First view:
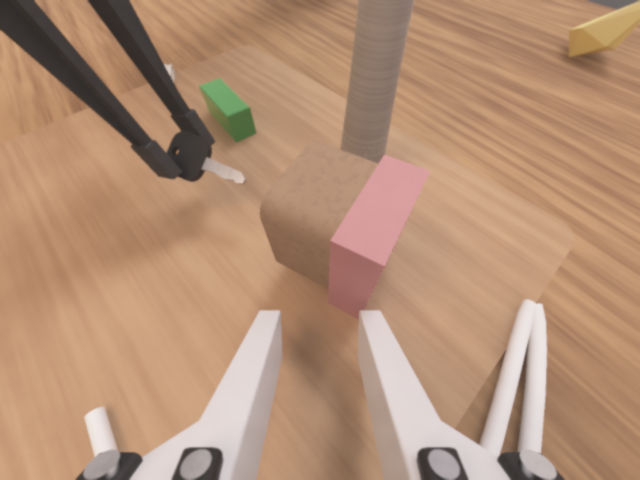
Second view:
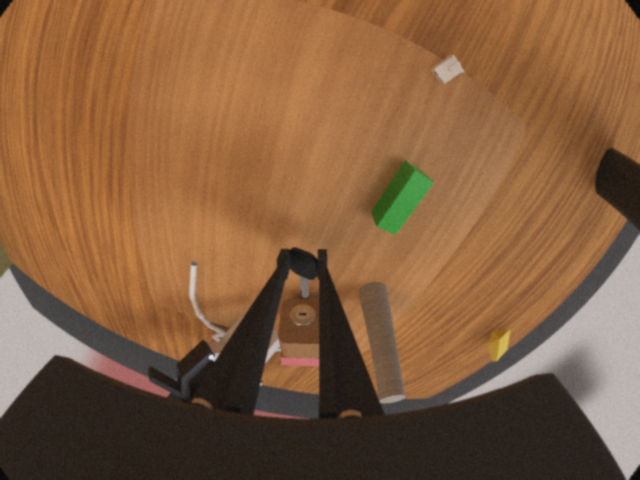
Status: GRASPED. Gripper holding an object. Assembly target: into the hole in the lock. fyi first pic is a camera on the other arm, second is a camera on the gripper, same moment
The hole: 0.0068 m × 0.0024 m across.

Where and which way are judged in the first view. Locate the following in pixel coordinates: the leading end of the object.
[244, 181]
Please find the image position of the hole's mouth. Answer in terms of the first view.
[292, 212]
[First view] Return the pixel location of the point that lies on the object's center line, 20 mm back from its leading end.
[211, 166]
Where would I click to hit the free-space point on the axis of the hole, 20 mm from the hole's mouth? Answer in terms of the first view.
[256, 195]
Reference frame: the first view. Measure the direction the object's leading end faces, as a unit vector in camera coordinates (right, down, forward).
[0.88, 0.41, -0.23]
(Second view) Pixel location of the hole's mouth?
[302, 314]
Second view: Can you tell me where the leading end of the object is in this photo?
[304, 296]
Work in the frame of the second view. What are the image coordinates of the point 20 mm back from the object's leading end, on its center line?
[303, 279]
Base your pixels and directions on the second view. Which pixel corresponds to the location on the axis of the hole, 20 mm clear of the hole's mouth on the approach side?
[302, 299]
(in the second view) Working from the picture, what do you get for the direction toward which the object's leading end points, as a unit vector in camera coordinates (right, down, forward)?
[0.00, 0.78, 0.62]
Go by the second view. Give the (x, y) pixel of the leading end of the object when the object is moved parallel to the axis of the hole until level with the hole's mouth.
[305, 317]
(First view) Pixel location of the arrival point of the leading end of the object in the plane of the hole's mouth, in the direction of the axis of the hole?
[294, 203]
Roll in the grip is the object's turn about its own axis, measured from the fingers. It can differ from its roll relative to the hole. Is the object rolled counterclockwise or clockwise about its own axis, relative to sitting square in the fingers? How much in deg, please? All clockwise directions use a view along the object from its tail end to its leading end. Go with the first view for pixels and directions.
Unclear from this view: somewhere between 56° clockwise and 23° clockwise. A closer look or another angle would help.
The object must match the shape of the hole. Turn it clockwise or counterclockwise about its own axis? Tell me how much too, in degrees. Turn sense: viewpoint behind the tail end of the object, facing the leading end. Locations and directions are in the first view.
Hard to tell from this view: probably between 0° and 34° counterclockwise. A closer look or another angle would help.
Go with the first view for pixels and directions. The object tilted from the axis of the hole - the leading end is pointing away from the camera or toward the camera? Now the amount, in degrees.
away, 2°
